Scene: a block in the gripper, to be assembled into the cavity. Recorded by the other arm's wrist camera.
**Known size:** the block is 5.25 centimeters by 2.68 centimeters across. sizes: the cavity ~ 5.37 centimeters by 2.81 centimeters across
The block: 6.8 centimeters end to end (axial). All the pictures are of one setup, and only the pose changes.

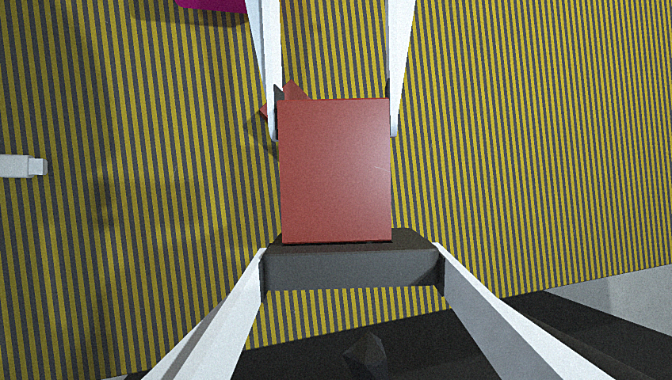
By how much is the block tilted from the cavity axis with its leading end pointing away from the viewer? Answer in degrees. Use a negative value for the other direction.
0.0
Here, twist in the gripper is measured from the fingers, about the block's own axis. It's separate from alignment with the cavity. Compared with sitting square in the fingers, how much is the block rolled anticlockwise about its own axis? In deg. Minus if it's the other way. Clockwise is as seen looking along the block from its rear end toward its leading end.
5.5
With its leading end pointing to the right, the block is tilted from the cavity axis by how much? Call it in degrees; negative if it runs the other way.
-0.1
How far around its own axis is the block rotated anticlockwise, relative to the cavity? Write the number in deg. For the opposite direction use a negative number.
0.0
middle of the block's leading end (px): (336, 236)
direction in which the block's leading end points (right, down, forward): [0.03, 1.00, 0.06]

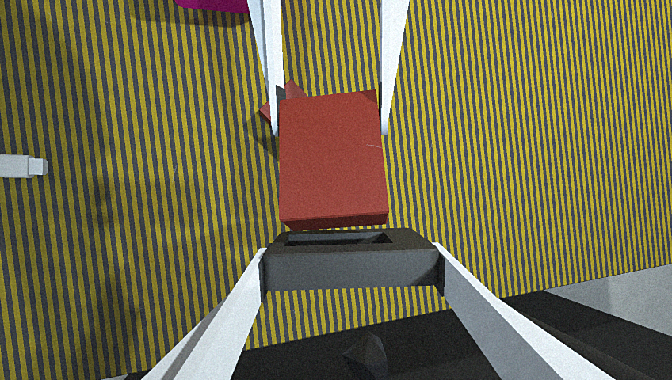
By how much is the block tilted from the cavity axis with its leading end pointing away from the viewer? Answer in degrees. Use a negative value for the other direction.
-21.9
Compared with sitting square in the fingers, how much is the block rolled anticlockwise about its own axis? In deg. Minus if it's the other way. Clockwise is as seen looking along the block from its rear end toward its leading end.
-1.1
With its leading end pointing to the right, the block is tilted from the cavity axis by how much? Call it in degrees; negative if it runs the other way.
1.4
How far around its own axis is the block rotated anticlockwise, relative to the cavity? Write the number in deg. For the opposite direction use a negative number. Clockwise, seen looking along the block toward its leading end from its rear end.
-6.2
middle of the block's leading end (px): (336, 223)
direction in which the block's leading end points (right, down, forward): [0.05, 0.95, -0.32]

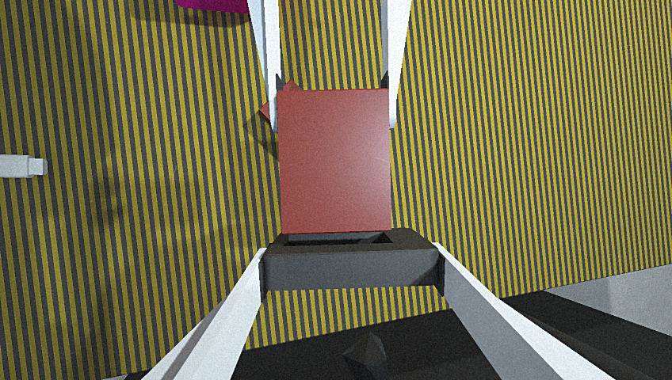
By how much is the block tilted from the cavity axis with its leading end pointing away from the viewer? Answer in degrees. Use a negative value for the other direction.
0.0
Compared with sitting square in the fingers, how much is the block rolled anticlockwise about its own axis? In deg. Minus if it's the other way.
0.0
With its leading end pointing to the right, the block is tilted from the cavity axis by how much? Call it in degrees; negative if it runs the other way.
0.0
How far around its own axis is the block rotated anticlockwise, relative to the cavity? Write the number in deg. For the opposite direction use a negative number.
0.0
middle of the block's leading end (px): (336, 228)
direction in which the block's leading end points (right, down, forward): [0.03, 1.00, 0.06]

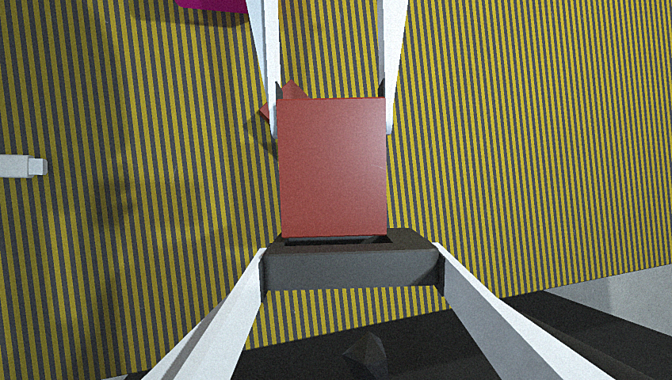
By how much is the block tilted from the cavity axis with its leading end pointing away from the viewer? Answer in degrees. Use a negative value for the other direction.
2.7
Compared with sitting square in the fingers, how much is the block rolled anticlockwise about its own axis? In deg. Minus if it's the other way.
0.0
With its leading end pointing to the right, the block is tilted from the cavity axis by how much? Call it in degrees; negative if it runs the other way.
-0.2
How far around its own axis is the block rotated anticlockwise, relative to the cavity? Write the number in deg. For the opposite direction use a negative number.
0.0
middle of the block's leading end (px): (334, 230)
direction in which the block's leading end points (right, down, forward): [0.02, 0.99, 0.11]

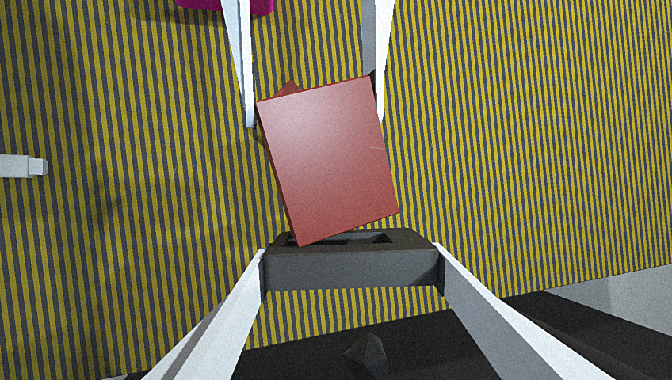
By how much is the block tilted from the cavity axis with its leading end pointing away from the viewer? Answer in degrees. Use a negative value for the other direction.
9.3
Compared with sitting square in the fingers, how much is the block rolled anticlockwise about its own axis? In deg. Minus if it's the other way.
0.7
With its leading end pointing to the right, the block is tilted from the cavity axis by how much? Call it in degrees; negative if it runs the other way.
12.6
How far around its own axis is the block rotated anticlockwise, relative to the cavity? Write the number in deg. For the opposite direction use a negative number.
14.4
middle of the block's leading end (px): (343, 223)
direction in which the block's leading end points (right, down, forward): [0.25, 0.95, 0.21]

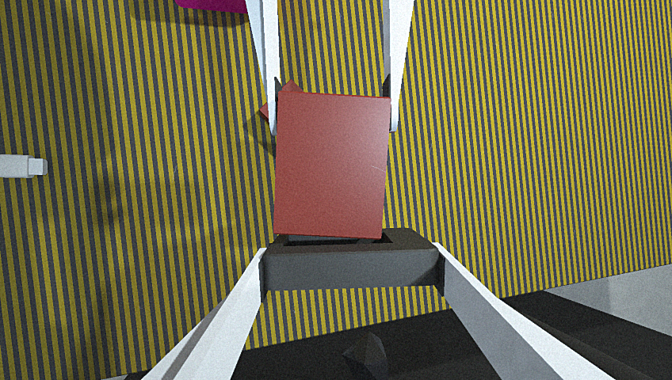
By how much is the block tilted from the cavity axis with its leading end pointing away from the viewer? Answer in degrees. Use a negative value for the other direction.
3.0
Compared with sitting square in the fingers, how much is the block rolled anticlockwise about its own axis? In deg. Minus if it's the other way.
-0.1
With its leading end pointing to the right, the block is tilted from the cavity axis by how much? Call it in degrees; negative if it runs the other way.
-4.8
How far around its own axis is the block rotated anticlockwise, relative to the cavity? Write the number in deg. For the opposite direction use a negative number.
0.0
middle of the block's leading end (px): (327, 230)
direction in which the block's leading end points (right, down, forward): [-0.06, 0.99, 0.11]

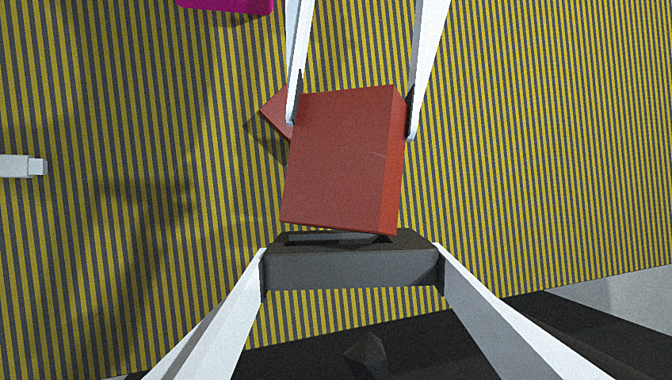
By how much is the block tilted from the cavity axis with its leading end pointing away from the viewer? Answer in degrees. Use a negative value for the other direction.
-11.7
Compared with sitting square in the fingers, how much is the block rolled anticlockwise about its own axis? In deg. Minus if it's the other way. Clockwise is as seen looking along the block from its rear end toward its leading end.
-28.3
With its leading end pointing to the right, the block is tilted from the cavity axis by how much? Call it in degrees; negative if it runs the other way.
-8.9
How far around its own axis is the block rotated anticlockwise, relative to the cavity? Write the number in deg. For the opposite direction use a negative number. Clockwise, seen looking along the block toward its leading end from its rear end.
-28.3
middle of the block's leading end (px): (337, 229)
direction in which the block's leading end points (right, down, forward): [-0.13, 0.98, -0.14]

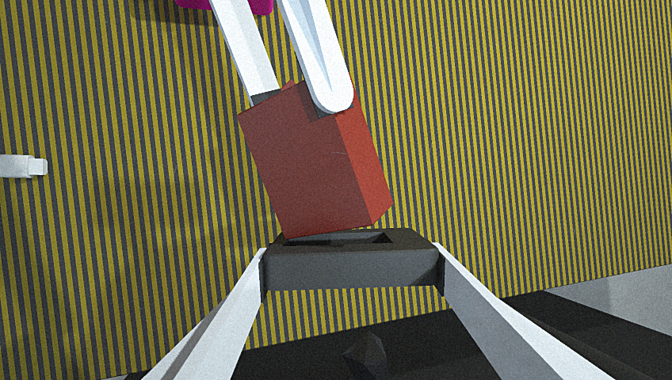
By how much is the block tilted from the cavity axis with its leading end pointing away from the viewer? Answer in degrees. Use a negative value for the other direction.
5.9
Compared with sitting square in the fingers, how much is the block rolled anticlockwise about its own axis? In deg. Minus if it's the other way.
25.8
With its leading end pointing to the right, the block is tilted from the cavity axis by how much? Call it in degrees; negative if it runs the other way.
18.1
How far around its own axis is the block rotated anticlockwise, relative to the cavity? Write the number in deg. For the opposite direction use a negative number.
-32.8
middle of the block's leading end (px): (338, 222)
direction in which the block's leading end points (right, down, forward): [0.34, 0.93, 0.16]
